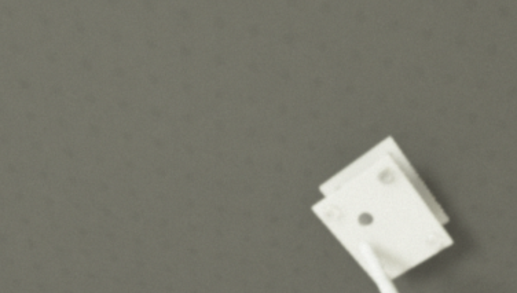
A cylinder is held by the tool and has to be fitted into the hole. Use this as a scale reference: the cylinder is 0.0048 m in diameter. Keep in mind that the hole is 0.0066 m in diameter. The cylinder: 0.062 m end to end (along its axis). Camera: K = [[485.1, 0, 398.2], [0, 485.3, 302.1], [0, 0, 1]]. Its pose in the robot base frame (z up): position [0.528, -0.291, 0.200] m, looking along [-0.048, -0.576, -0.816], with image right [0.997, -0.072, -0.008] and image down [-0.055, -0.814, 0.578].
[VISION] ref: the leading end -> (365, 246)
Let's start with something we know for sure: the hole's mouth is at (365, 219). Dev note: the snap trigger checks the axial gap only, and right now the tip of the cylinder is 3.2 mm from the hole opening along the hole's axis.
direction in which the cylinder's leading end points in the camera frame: [-0.30, -0.56, 0.77]
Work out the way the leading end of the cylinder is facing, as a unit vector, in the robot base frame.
[-0.31, 0.03, -0.95]
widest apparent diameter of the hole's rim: 17 px
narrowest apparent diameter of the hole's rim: 15 px
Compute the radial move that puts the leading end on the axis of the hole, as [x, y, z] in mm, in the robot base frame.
[1.1, 10.3, 0.0]
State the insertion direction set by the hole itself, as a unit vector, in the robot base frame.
[0.00, 0.00, -1.00]
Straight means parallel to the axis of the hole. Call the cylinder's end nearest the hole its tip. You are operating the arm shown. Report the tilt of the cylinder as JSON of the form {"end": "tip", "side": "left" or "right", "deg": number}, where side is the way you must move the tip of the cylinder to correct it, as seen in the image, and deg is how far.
{"end": "tip", "side": "right", "deg": 17.8}
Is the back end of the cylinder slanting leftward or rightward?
It slants rightward.
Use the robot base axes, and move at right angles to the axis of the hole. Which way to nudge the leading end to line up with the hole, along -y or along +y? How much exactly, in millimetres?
+y, 10.3 mm
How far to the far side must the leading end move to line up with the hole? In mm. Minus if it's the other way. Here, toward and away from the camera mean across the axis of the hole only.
-10.3
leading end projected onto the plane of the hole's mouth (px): (365, 242)
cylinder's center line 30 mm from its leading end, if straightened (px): (360, 287)
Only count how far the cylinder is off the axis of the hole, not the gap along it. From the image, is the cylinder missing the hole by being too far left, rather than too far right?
No
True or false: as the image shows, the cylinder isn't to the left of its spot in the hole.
True
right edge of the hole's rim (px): (374, 221)
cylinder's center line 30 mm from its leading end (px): (386, 285)
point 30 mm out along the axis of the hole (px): (360, 257)
